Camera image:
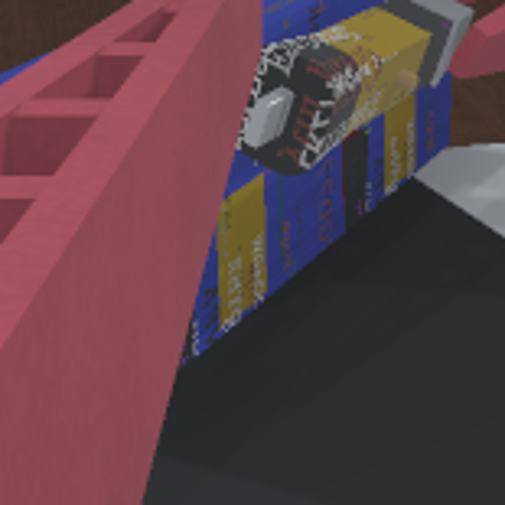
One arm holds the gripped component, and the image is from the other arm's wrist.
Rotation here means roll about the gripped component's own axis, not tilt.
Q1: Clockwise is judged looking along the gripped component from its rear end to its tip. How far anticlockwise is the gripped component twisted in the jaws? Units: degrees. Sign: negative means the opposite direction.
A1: -13

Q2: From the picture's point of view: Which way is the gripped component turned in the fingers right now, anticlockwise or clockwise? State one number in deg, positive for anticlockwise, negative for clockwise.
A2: 13

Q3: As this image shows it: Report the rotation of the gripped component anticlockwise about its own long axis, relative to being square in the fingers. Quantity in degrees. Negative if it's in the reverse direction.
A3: 13
